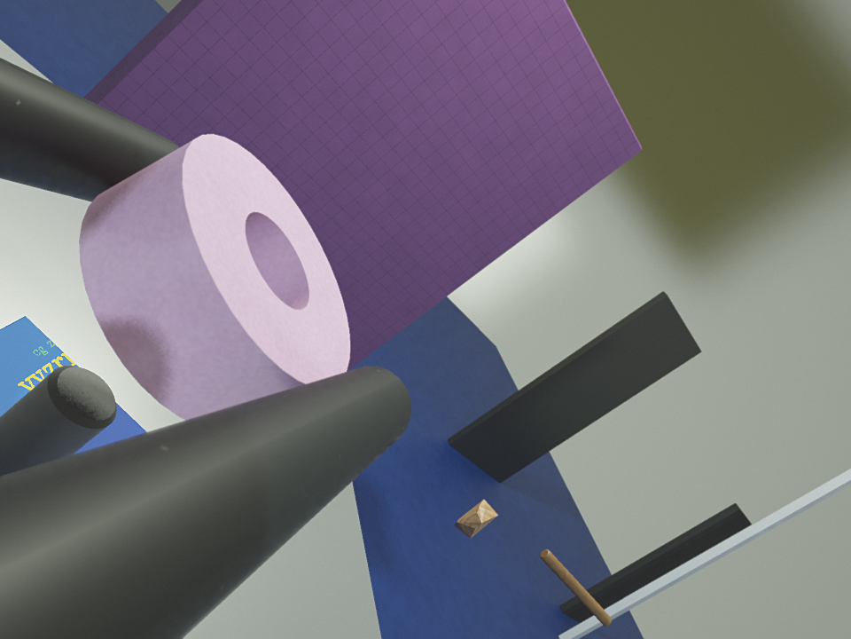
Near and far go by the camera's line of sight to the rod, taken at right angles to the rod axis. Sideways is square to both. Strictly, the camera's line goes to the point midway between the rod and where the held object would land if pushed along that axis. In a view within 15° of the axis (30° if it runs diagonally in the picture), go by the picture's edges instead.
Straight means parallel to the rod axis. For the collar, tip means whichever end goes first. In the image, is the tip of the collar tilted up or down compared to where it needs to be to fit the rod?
up
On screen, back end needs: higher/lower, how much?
Higher, 11.5°
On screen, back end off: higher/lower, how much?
Lower, 11.5°
